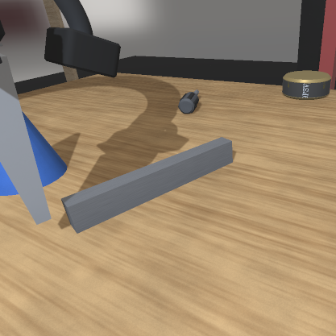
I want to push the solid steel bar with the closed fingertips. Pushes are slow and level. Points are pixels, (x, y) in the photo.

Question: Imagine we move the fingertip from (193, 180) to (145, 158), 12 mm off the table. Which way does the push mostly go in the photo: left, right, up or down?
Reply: left

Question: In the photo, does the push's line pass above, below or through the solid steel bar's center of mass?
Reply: Above it

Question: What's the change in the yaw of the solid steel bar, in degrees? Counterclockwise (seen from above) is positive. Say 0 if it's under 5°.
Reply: 41
